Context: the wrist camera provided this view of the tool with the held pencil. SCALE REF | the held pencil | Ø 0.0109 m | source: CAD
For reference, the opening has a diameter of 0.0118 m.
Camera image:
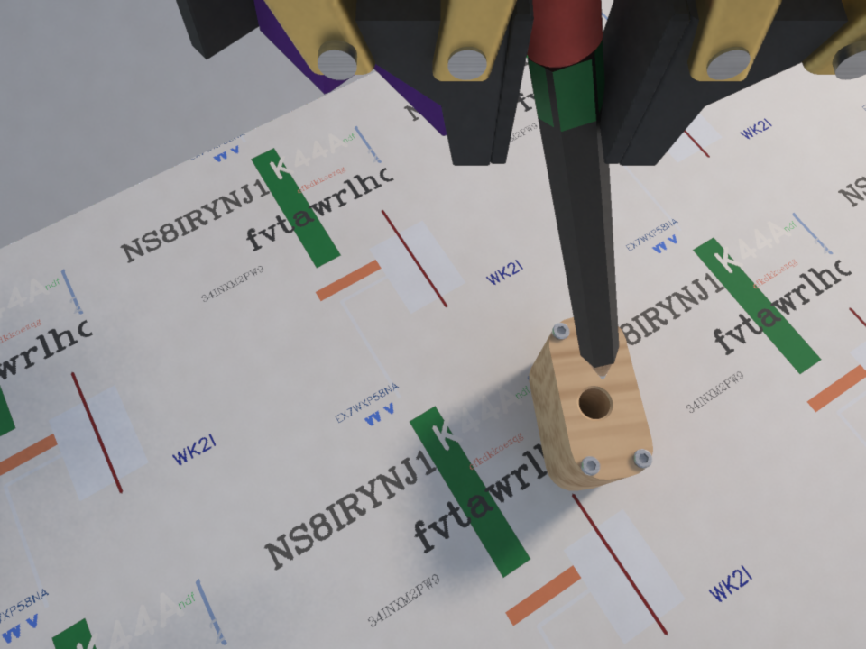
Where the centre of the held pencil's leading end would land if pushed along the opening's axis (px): (572, 406)
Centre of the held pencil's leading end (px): (602, 377)
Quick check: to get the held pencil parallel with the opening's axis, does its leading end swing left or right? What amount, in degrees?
17° left
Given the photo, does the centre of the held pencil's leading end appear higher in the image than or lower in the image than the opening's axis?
Lower
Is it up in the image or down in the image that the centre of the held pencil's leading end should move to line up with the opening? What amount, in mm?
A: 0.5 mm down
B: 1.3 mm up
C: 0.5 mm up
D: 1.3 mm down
B
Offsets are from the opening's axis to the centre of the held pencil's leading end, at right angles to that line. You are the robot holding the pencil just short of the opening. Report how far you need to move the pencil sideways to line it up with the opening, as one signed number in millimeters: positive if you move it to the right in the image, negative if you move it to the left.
+8.4 mm
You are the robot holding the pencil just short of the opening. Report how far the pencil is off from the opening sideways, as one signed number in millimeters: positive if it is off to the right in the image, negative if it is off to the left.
-8.4 mm
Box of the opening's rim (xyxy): [579, 387, 610, 418]
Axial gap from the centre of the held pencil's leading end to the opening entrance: 41.1 mm
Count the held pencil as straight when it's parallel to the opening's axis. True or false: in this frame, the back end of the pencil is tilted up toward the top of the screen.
True
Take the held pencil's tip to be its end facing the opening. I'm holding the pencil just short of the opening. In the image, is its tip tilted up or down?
Down
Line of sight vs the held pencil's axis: 25°
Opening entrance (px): (594, 403)
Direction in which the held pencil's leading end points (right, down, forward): [0.29, 0.49, 0.82]
